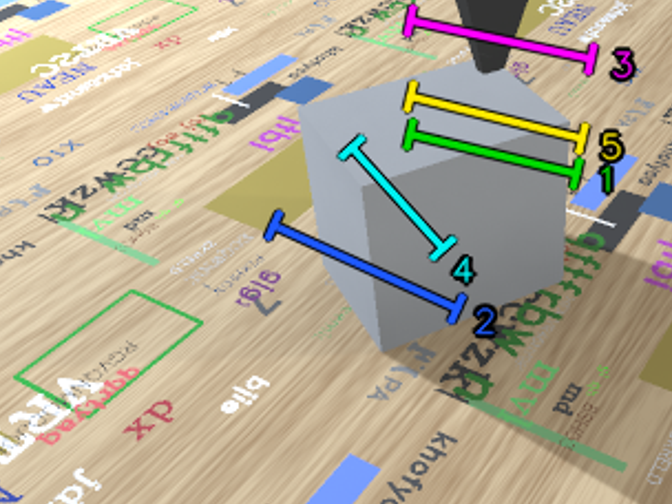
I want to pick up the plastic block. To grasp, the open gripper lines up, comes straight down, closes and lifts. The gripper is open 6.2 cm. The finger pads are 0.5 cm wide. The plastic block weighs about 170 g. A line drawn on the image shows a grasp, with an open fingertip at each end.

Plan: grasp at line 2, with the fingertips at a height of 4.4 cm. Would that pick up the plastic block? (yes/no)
no
